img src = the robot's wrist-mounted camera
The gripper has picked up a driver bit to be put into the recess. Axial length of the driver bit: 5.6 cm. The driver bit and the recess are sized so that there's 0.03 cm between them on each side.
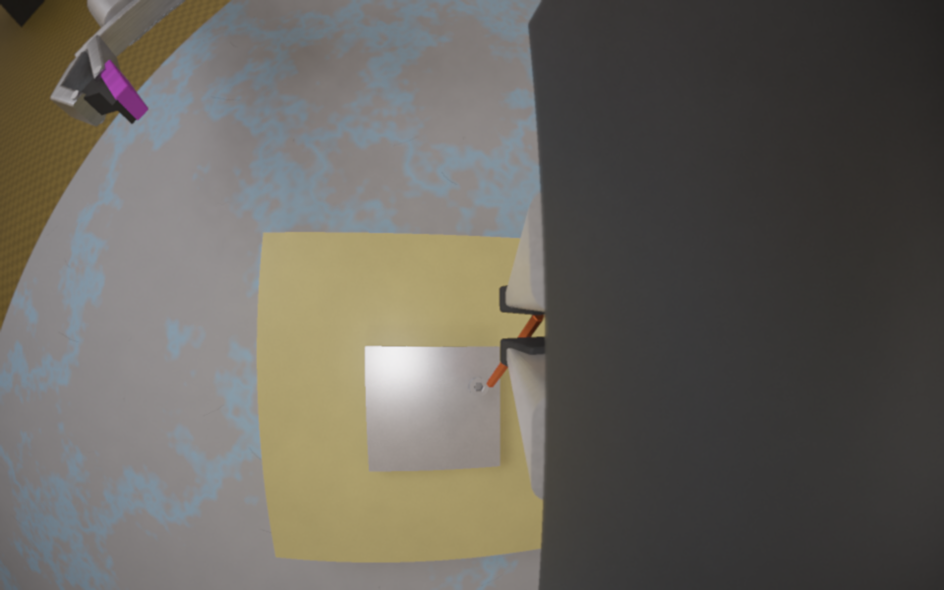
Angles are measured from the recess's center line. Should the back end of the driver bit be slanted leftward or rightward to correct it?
It should be slanted leftward.
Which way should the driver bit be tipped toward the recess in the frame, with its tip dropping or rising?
rising
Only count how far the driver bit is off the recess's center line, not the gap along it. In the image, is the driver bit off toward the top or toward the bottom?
Top
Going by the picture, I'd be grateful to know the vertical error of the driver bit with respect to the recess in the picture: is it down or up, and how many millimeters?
Up, 3.8 mm
